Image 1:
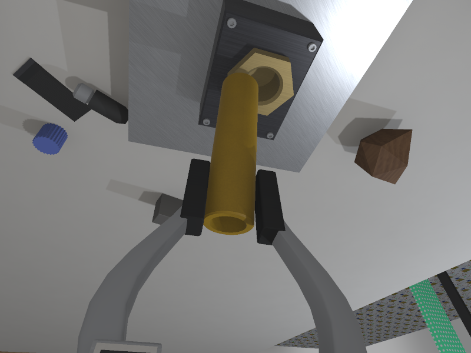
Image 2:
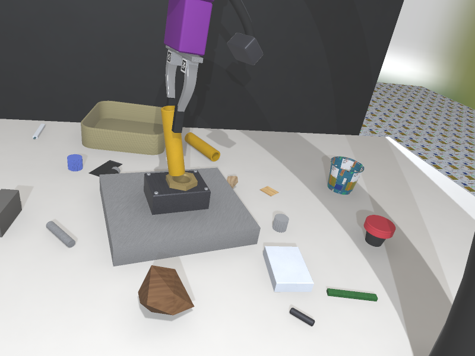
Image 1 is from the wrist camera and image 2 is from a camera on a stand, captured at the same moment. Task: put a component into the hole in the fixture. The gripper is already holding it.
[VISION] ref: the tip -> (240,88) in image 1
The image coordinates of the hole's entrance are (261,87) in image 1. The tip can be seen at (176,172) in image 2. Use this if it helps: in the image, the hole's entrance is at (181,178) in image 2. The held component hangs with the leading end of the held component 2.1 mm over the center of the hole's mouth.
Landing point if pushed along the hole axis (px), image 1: (240,87)
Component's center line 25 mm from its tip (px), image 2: (175,157)
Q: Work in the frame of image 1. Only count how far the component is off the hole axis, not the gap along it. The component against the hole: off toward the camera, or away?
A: toward the camera
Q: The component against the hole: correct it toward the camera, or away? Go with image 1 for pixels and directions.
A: away
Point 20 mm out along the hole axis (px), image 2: (182,166)
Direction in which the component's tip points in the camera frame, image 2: [0.02, 0.87, 0.49]
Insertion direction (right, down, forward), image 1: [-0.04, -0.73, 0.68]
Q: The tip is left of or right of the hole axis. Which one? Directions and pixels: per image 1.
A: Left
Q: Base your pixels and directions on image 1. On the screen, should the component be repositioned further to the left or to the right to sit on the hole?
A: It should be repositioned further to the right.
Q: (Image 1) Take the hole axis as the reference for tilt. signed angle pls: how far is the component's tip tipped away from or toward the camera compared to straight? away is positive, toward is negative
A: -7°
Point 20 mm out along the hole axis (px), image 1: (265,103)
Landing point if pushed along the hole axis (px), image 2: (176,173)
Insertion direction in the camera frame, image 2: [-0.15, 0.87, 0.48]
